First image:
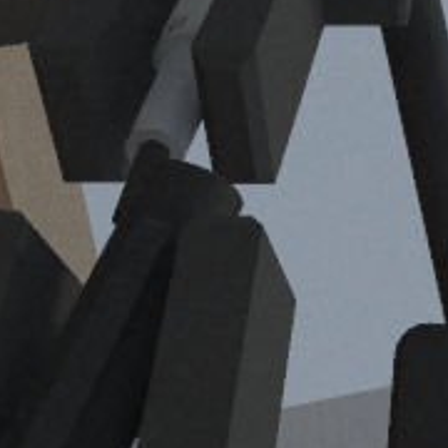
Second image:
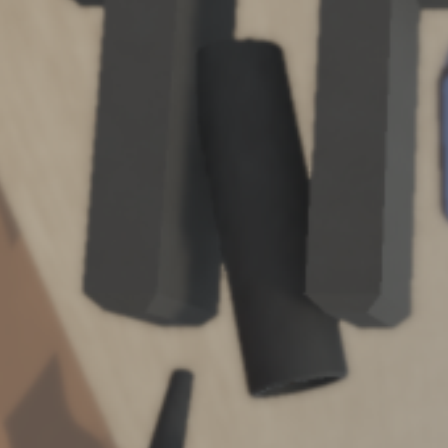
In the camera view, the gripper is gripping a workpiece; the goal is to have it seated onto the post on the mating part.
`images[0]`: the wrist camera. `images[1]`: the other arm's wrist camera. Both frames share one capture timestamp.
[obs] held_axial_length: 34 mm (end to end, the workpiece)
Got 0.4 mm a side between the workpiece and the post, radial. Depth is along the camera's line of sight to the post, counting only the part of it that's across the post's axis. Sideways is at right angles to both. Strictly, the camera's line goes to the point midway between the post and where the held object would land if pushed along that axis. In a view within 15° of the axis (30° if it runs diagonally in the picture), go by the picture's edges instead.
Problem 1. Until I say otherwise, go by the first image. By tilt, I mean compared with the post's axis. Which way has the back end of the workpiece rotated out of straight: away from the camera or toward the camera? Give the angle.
Away from the camera, 26°
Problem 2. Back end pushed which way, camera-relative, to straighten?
Toward the camera.
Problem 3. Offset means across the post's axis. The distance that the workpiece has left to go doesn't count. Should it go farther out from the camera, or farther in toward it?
Farther out from the camera, 10 mm.
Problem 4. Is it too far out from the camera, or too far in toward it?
Too far in toward the camera, 10 mm.
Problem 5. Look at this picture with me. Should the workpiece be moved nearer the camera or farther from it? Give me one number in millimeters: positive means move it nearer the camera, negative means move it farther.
-10 mm
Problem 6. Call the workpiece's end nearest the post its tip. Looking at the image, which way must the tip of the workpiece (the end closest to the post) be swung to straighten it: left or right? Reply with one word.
left
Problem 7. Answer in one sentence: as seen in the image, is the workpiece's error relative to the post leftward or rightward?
Its error is rightward.
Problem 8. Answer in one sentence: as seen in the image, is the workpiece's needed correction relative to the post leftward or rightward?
Its needed correction is leftward.
